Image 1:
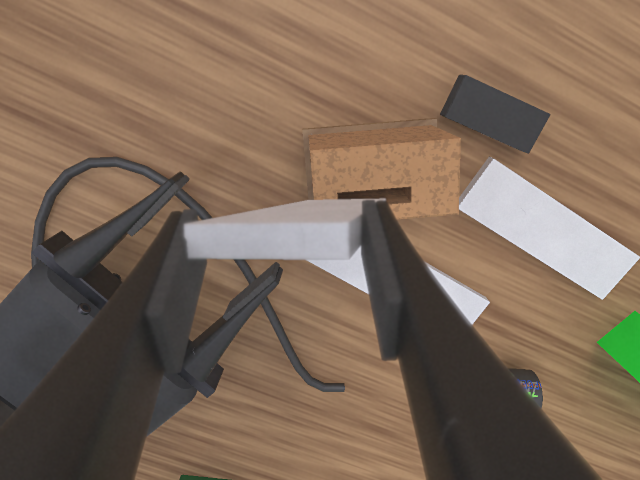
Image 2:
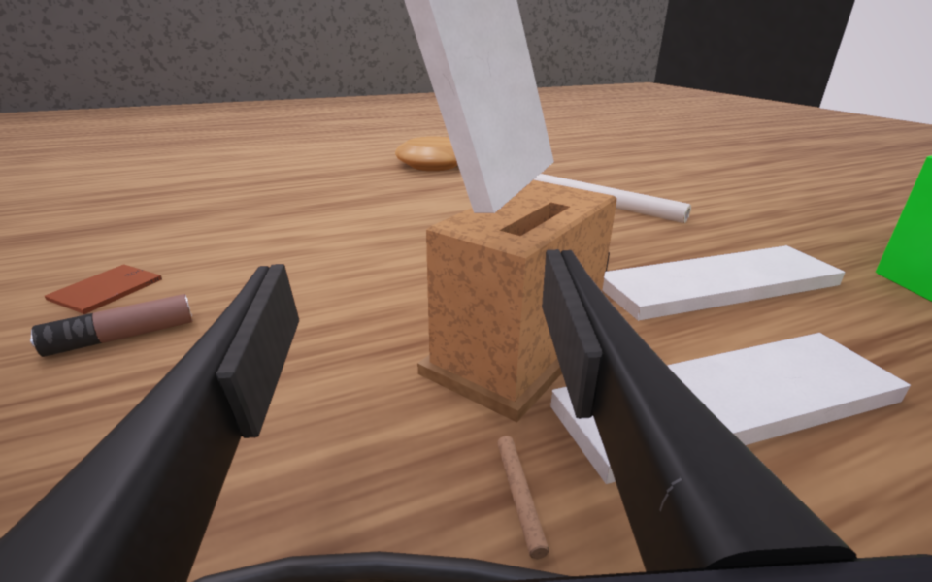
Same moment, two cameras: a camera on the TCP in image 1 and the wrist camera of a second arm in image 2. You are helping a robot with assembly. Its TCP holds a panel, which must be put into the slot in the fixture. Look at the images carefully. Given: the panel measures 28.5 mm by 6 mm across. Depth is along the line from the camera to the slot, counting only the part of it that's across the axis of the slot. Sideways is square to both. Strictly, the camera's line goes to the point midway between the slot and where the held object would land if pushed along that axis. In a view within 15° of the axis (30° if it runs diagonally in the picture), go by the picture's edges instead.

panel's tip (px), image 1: (346, 207)
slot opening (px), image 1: (374, 197)
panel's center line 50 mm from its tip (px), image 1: (320, 218)
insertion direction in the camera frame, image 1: [-0.04, -0.34, 0.94]
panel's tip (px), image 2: (516, 186)
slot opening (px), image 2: (537, 217)
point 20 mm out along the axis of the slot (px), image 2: (543, 143)
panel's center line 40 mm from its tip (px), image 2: (467, 11)
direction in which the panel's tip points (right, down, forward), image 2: [0.31, 0.82, 0.48]
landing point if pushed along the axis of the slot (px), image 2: (513, 230)
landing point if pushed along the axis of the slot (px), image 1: (344, 199)
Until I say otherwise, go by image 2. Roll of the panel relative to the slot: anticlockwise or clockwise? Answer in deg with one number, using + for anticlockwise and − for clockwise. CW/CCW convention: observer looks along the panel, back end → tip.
-1.8
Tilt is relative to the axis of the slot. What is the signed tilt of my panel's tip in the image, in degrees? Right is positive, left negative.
17.8°
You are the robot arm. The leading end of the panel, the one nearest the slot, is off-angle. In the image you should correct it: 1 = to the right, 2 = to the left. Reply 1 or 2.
2
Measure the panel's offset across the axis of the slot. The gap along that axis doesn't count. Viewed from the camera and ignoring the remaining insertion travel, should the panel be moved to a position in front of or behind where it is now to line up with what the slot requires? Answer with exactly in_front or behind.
behind
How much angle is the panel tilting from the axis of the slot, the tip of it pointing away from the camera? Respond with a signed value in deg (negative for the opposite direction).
4.6
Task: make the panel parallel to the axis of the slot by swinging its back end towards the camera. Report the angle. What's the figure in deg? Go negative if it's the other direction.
-4.6
